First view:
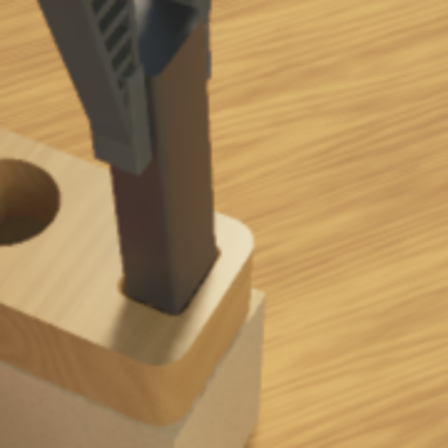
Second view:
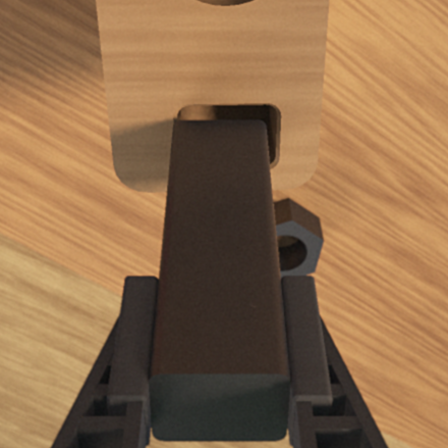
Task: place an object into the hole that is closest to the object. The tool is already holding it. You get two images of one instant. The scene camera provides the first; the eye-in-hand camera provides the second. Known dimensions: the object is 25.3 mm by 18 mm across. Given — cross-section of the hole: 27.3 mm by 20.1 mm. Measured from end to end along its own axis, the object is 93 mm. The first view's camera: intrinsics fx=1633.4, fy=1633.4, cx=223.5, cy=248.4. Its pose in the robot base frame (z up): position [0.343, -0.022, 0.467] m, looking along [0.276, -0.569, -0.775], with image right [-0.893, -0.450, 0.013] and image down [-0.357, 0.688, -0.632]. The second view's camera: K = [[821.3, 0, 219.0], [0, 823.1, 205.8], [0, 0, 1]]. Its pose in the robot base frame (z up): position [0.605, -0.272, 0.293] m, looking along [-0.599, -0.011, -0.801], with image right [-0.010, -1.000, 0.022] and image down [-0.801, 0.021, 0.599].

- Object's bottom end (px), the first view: (171,272)
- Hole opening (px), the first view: (169,269)
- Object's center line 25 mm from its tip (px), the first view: (166,215)
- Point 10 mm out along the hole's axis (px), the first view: (169,247)
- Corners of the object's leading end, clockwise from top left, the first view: (164,231), (219,252), (177,315), (121,293)
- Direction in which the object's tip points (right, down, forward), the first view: [0.03, 0.63, 0.78]
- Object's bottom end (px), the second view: (219,148)
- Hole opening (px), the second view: (227,138)
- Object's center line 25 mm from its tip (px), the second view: (219,199)
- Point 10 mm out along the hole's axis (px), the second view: (228,158)
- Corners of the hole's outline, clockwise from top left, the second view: (176,107), (278,105), (275,167), (179,169)
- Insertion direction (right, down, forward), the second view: [-0.02, -0.60, 0.80]
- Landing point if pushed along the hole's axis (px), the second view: (219,144)
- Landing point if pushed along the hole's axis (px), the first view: (171,277)
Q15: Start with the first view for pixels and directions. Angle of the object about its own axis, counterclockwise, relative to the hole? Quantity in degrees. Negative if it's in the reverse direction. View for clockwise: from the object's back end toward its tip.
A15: -1
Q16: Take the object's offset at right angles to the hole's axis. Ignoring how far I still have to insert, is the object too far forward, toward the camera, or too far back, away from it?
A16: It's too far forward.
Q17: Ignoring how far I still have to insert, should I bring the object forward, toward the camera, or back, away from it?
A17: I should bring it back.
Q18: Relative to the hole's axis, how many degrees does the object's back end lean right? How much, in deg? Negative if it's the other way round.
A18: -2
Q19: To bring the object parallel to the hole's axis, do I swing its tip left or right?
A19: Left
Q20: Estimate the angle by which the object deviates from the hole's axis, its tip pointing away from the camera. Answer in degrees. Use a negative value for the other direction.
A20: 0
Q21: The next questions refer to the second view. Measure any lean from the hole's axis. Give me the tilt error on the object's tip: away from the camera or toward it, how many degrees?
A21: Away from the camera, 2°
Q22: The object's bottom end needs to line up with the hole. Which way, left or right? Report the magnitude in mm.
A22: 2 mm right
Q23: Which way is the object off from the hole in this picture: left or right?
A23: left
